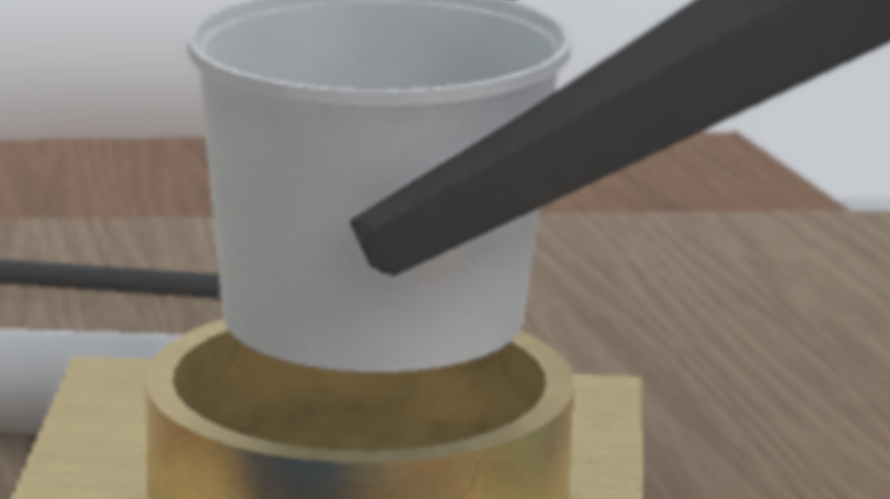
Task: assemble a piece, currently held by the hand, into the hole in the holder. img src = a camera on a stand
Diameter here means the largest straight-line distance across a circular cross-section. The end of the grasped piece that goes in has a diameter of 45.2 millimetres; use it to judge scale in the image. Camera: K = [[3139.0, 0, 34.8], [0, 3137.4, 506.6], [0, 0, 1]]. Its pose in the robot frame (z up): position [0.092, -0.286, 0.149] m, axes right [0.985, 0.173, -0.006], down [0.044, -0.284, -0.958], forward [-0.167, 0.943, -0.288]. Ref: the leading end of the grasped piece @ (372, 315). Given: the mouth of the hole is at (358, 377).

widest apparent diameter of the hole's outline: 373 px
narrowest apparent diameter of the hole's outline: 140 px
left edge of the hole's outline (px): (172, 375)
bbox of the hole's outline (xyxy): [172, 310, 545, 450]
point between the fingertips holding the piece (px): (289, 190)
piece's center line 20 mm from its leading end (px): (375, 190)
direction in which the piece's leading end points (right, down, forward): [0.03, 0.91, 0.41]
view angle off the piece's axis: 69 deg
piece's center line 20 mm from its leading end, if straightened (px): (374, 190)
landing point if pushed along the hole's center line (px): (372, 359)

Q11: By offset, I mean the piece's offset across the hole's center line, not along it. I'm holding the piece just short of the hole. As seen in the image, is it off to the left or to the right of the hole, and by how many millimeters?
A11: To the right, 2.0 mm

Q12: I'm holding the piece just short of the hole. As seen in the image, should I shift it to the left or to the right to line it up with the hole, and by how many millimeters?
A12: To the left, 2.0 mm

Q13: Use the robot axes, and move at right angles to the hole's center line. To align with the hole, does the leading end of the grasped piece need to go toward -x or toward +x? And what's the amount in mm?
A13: -x, 1.5 mm

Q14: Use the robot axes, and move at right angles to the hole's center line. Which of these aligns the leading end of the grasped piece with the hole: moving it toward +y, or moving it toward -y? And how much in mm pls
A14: -y, 7.1 mm

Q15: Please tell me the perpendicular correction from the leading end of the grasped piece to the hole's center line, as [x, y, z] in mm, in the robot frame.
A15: [-1.5, -7.1, -1.0]

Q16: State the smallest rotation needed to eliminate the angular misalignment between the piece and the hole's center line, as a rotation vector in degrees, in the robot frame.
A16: [0, 0, 0]

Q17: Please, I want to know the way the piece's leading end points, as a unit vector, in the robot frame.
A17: [0.00, 0.14, -0.99]

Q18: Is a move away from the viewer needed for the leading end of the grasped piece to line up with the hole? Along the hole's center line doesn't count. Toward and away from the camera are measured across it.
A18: no

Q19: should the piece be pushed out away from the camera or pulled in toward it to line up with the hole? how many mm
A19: pulled in toward the camera, 7.0 mm
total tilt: 0 deg
